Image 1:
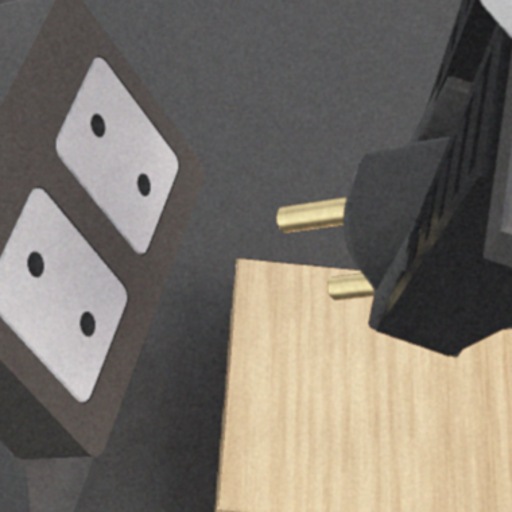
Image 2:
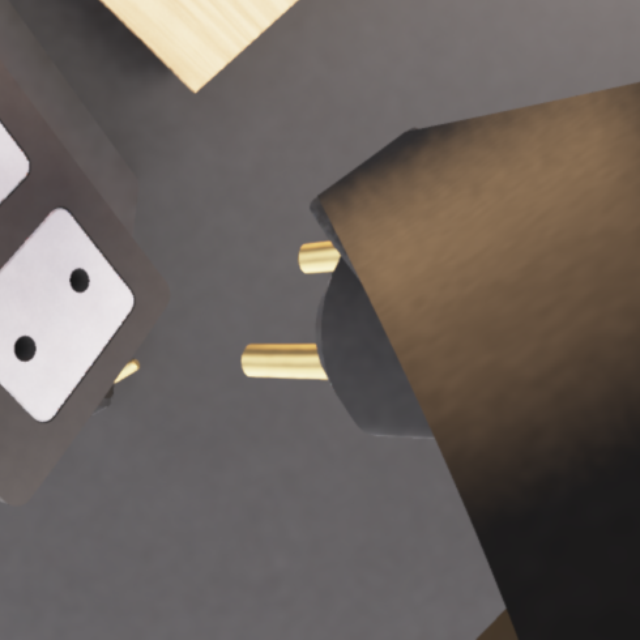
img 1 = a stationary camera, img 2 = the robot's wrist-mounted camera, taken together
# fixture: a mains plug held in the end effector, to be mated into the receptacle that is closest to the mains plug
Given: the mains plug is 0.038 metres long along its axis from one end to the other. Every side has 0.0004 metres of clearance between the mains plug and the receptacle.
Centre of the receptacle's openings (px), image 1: (62, 294)
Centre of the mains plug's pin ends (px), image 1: (307, 255)
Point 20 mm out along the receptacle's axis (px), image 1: (143, 284)
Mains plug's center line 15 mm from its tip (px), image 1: (383, 245)
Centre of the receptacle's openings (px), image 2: (53, 313)
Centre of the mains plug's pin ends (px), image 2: (279, 307)
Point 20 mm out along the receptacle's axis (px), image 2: (118, 312)
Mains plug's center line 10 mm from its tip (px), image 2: (340, 303)
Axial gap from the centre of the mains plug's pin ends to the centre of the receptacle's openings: 55.9 mm
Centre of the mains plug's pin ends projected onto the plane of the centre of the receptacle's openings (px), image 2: (46, 314)
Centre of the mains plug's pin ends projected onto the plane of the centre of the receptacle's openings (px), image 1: (60, 286)

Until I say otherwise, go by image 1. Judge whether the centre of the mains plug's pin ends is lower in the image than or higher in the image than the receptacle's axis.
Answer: Higher

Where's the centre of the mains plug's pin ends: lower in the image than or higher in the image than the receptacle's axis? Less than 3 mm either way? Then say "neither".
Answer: neither

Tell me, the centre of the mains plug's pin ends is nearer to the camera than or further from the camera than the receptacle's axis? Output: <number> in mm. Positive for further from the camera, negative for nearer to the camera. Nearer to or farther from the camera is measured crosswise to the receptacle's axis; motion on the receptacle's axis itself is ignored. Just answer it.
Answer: -0.3

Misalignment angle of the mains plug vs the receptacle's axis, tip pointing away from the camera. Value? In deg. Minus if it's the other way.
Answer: 1
